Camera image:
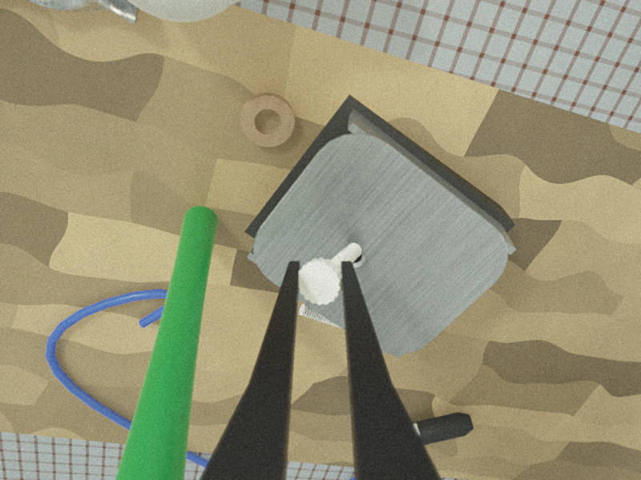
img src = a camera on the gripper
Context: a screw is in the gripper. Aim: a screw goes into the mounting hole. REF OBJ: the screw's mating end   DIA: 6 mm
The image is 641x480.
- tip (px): [354, 250]
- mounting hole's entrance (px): [354, 257]
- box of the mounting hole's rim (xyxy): [346, 250, 361, 264]
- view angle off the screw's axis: 22 deg
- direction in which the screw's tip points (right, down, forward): [0.34, -0.24, 0.91]
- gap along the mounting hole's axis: 2 mm
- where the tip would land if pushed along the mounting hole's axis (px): [354, 247]
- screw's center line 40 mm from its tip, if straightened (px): [352, 308]
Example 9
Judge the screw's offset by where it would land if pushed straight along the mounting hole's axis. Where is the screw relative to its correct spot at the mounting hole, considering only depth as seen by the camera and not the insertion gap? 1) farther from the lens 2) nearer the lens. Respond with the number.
2
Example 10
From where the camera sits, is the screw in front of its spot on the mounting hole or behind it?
in front
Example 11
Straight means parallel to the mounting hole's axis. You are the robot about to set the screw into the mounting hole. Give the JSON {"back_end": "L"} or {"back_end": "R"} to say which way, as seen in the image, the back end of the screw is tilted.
{"back_end": "L"}
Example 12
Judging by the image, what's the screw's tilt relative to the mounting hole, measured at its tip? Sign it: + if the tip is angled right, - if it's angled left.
16°
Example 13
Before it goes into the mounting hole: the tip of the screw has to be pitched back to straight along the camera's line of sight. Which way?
Toward the lens
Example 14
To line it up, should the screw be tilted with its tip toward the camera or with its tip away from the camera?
Tilt it 12° with its tip toward the camera.
